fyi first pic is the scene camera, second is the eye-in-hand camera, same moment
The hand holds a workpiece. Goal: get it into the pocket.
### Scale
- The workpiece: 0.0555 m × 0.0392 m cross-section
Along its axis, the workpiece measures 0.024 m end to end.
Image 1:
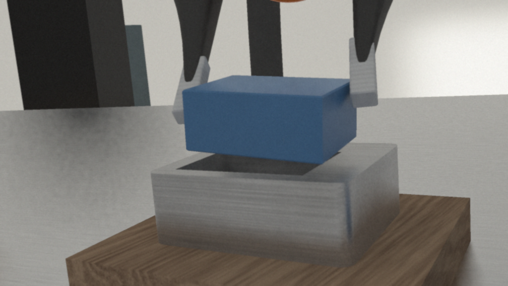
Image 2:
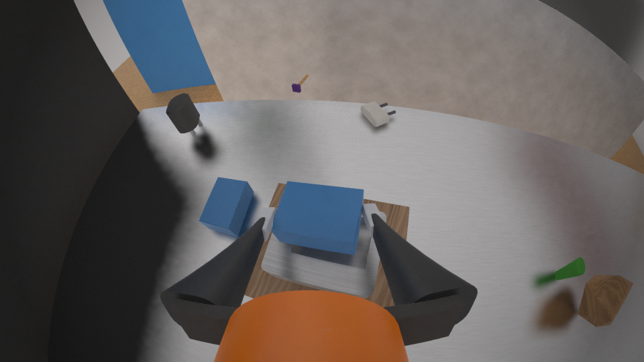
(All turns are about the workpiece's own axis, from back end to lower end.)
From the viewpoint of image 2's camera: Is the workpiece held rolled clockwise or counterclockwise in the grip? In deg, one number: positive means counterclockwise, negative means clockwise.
-14
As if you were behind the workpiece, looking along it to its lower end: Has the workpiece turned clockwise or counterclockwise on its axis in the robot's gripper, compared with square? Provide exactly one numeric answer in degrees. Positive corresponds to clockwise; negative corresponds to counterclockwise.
14
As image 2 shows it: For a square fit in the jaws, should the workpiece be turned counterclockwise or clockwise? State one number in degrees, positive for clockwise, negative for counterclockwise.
-14
